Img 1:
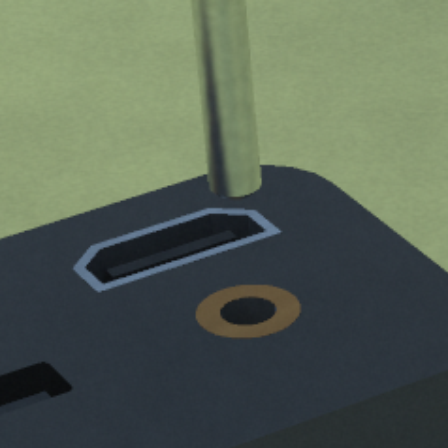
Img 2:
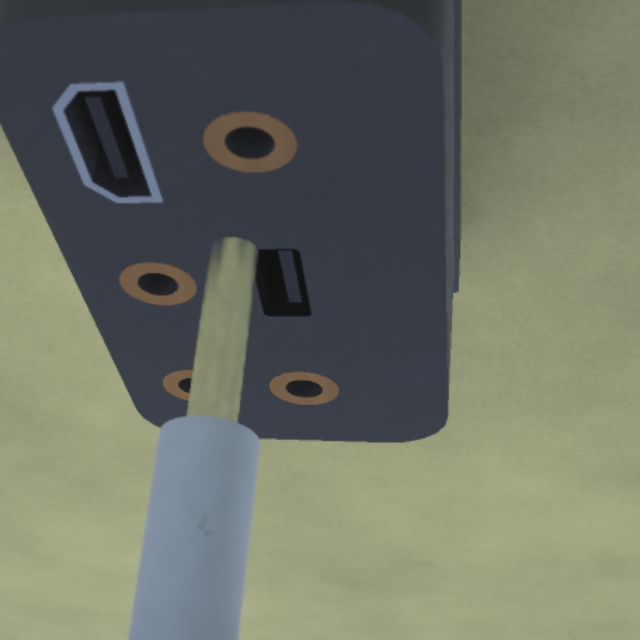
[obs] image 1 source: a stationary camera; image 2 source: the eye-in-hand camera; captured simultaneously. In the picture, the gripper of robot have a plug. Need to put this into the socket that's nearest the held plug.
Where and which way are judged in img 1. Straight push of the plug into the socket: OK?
Yes. It's lined up and straight, so guide it straight in.
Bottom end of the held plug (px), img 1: [235, 191]
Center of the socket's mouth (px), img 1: [248, 311]
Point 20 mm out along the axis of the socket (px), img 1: [227, 81]
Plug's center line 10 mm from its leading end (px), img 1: [224, 73]
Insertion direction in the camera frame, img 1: [0.01, 0.83, 0.56]
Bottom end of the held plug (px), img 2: [234, 244]
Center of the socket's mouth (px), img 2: [249, 142]
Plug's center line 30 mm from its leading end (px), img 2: [190, 585]
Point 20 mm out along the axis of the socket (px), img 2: [223, 342]
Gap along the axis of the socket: 10.6 mm
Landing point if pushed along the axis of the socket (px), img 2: [248, 143]
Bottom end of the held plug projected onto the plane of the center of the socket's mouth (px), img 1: [246, 310]
